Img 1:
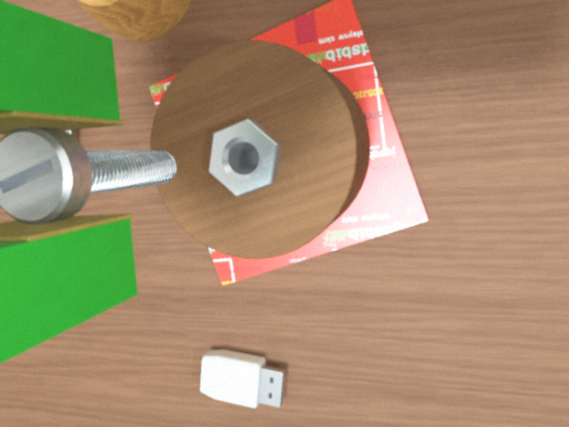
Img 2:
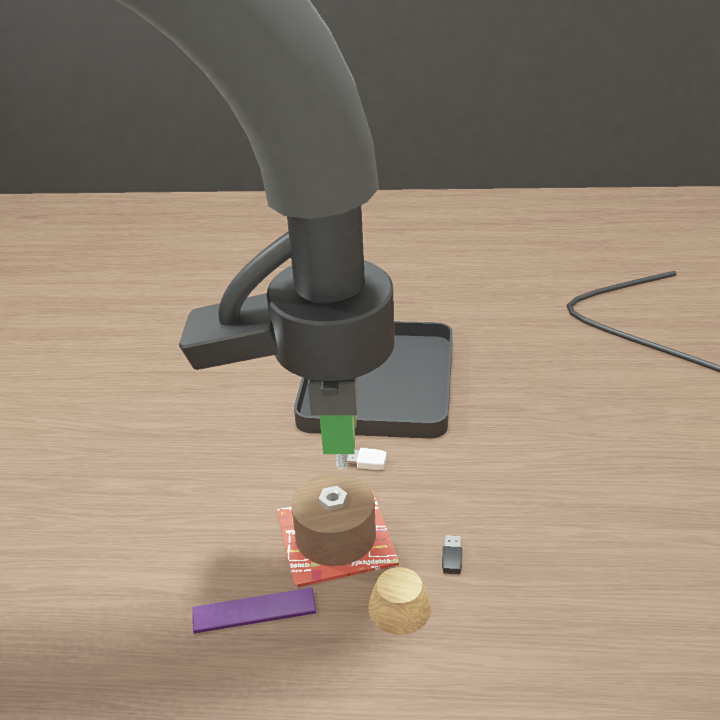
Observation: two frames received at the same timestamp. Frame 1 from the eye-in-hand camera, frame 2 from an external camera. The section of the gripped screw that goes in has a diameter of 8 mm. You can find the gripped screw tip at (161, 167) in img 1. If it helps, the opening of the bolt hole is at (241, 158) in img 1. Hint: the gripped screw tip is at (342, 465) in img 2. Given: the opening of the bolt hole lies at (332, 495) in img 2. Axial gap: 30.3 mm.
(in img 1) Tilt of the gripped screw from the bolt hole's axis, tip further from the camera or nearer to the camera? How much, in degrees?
0°
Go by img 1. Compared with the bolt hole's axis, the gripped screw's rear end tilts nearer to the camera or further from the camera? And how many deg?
0°
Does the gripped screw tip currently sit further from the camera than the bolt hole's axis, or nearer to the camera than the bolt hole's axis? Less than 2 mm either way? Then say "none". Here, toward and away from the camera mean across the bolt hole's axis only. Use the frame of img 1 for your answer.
Further
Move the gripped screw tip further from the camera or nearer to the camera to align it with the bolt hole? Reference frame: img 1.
Nearer
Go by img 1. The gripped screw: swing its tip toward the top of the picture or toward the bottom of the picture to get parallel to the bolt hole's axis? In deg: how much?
Up, 1°
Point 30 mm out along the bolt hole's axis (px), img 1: (196, 163)
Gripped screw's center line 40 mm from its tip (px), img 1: (38, 175)
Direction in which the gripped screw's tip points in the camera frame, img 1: [0.27, -0.12, 0.96]
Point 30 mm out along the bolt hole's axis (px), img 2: (330, 466)
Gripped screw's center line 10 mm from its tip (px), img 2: (341, 455)
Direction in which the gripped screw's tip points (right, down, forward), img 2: [0.04, 0.80, 0.60]
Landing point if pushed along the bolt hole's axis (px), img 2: (344, 495)
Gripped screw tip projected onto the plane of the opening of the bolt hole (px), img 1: (213, 161)
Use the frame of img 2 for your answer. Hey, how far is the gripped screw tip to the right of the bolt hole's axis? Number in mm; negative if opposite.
+8.7
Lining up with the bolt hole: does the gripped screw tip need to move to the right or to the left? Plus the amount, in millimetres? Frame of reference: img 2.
Left, 8.7 mm
